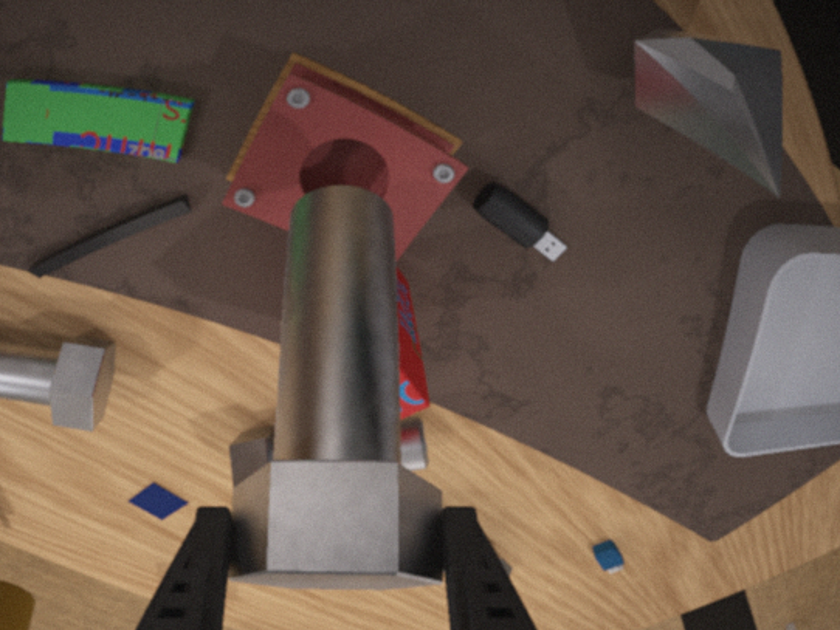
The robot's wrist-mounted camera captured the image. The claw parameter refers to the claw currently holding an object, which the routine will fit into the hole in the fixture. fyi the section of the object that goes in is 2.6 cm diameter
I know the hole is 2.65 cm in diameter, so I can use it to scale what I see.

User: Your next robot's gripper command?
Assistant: Swing the object's tail end 23 deg toward the viewer, pivoting on its tip. Move the object 1 mm to the right. Then push it straight in.
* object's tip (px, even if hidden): (341, 215)
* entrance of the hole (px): (344, 178)
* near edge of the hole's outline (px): (343, 138)
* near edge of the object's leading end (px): (340, 185)
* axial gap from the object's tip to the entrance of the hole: 29 mm
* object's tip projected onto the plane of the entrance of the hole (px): (341, 178)
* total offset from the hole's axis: 1 mm
